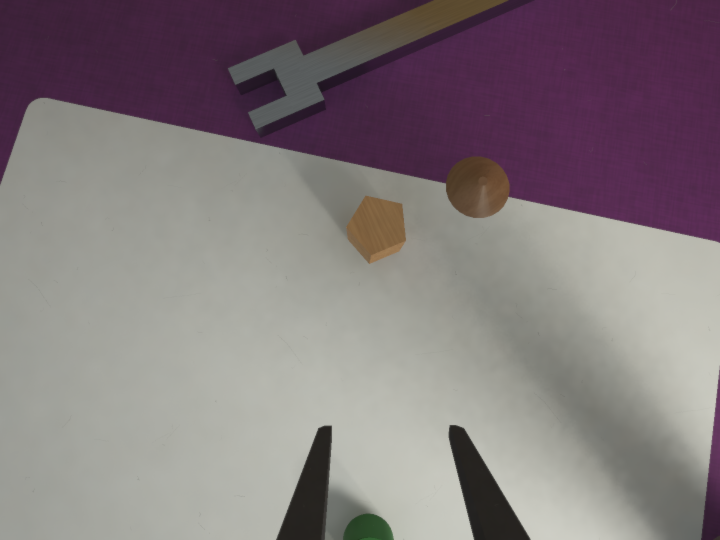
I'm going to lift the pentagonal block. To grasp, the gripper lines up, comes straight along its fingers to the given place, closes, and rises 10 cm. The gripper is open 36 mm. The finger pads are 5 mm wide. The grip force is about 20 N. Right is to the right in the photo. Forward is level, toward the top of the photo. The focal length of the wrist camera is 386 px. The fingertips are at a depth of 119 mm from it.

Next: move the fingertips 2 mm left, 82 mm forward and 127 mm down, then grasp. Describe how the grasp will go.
A finger hits the pentagonal block on the way in.

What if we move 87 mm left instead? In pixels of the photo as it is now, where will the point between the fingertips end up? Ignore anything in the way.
(108, 430)

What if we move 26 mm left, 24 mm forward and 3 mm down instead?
(307, 349)

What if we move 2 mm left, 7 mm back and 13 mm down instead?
(380, 439)

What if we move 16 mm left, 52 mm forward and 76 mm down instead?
(347, 282)

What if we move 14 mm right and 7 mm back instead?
(437, 453)

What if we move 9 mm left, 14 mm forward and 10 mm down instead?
(360, 378)

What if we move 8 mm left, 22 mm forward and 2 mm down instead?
(363, 357)
